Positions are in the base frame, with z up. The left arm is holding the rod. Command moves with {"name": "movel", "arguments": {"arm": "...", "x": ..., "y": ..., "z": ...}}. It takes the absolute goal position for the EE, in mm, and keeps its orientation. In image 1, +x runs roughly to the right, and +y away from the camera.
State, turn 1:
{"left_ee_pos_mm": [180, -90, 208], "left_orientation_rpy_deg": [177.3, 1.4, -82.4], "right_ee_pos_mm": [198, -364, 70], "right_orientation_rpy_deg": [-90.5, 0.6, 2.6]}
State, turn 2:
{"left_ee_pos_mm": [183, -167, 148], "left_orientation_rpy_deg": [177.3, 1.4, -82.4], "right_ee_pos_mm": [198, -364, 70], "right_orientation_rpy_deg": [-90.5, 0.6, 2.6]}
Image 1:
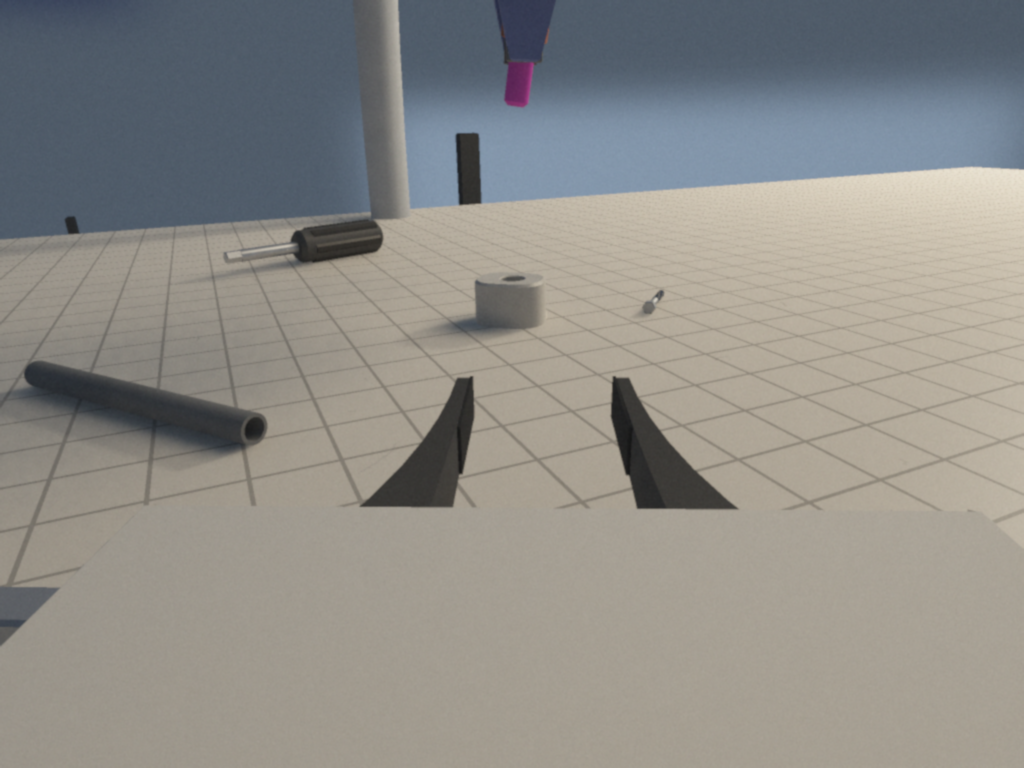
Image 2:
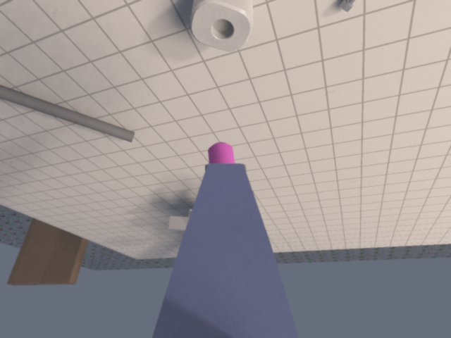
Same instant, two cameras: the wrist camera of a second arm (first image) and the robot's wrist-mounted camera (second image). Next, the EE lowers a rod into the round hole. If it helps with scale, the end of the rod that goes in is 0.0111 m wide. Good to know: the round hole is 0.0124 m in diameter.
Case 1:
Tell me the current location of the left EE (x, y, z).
[183, -167, 148]
